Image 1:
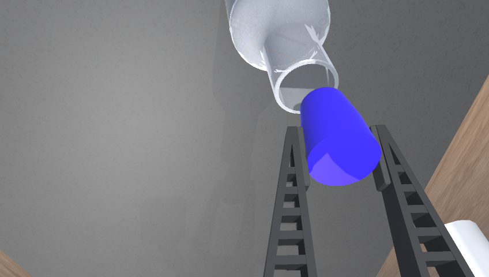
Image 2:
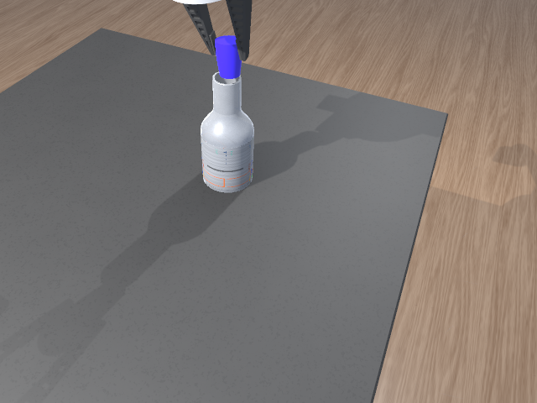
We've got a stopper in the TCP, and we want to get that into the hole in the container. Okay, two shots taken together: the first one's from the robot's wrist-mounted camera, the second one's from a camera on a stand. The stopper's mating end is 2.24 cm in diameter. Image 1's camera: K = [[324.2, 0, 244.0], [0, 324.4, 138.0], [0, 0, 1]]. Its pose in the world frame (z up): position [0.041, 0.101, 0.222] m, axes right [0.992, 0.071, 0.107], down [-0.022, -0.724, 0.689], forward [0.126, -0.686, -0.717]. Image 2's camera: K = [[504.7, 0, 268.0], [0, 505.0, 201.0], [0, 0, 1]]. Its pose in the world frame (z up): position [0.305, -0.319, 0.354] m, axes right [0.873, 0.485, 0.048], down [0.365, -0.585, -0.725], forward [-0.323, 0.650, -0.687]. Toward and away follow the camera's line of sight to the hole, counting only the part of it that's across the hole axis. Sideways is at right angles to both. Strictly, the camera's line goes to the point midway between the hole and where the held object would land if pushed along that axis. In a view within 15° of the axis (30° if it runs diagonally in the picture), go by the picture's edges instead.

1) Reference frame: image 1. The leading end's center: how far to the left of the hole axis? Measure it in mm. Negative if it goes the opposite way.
-2.9
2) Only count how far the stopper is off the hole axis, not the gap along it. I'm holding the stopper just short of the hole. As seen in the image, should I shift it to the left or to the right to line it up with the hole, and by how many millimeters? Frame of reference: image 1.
To the left, 2.9 mm
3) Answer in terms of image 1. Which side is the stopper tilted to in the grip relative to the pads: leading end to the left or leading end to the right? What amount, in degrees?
0°
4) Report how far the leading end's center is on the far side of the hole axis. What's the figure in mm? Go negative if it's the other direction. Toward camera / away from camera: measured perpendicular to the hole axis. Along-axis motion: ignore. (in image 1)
6.6
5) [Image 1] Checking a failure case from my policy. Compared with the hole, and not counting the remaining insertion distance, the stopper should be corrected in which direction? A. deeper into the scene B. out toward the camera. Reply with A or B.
B
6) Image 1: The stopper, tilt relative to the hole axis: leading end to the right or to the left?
Right
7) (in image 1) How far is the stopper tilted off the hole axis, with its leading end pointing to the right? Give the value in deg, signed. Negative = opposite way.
2
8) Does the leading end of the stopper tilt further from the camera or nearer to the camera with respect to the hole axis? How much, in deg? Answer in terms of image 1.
Further, 7°
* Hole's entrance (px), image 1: (306, 88)
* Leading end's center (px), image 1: (322, 106)
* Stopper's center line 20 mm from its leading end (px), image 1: (335, 138)
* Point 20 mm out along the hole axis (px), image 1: (320, 121)
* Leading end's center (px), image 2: (229, 74)
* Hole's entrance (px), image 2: (226, 77)
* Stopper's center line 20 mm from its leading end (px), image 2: (229, 52)
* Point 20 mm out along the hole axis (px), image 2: (226, 57)
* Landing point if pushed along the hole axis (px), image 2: (229, 81)
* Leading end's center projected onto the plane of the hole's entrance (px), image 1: (318, 97)
